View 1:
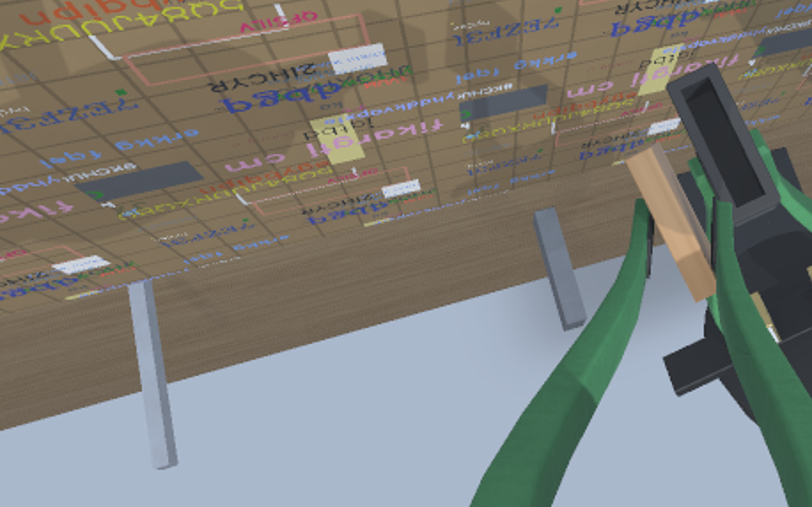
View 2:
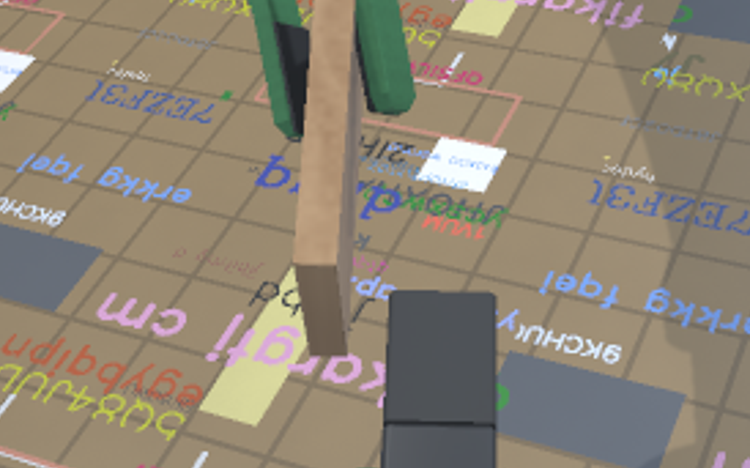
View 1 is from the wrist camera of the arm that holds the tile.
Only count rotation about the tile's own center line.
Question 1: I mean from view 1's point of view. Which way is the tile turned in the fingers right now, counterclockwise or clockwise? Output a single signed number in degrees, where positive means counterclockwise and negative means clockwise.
29

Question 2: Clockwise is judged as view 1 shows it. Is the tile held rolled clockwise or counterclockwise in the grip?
counterclockwise

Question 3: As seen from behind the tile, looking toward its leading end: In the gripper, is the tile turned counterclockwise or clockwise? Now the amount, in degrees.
counterclockwise, 29°
